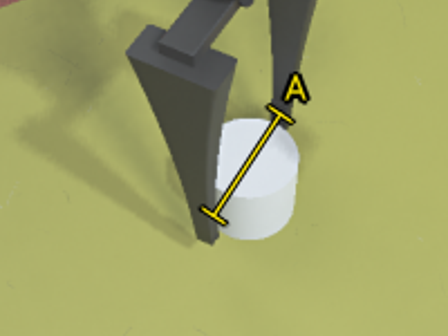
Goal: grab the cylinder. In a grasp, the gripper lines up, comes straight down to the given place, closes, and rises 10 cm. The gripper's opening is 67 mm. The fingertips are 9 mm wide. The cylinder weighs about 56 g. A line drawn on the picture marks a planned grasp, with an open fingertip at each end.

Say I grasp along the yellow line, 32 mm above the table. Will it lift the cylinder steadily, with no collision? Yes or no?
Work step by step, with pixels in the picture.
Open fingertips: (213, 215) and (280, 114)
Way in: clear.
The fingers overlap it by 5 mm from their tips.
Width at the pads: 45 mm
Once gripped, the pads press on it head-on.
Weight: about 56 g
Center of mass: (249, 180), 1 mm horizontally from the middle of where it's gripped
The pads can hold that.
Answer: Yes
